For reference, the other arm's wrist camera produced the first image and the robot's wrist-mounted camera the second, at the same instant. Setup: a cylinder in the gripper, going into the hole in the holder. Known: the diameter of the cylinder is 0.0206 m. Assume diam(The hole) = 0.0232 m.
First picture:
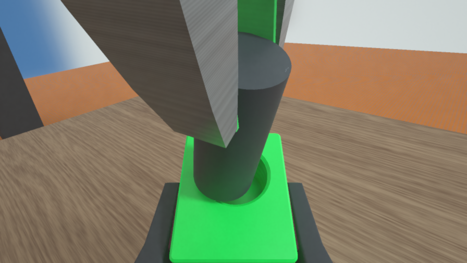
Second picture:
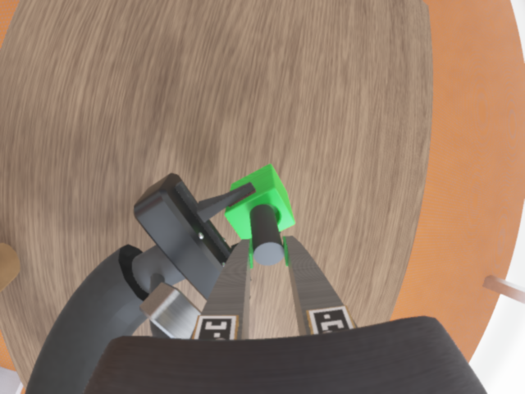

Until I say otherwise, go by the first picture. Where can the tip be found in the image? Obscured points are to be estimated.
(223, 173)

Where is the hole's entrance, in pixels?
(235, 172)

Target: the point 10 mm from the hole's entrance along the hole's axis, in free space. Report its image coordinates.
(235, 157)

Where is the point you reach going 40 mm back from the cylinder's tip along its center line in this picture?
(238, 83)

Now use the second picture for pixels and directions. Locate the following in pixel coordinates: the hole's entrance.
(266, 217)

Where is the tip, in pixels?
(262, 215)

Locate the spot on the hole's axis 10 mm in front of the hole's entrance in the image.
(266, 223)

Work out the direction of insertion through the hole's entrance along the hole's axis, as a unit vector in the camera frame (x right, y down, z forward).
[-0.02, -0.41, 0.91]

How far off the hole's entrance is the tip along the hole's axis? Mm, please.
2 mm

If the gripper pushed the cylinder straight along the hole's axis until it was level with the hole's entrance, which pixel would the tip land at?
(261, 214)

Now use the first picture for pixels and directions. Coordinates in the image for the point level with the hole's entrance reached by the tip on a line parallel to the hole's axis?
(223, 176)

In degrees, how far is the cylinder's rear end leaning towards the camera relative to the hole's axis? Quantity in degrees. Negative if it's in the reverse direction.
-1

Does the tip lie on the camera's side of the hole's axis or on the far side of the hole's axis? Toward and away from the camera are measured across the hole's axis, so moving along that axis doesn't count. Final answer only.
camera's side

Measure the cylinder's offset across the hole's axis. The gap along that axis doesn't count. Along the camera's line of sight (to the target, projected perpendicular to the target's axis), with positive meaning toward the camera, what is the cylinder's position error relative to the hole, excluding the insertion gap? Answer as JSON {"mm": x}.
{"mm": 2}

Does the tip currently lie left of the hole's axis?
yes

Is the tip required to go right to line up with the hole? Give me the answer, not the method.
yes

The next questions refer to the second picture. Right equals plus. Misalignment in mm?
-3 mm

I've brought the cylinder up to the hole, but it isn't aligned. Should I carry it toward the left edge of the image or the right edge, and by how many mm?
The right edge, 3 mm

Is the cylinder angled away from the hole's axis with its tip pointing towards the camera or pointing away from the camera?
towards

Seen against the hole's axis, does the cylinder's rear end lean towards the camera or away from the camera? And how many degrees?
away, 6°
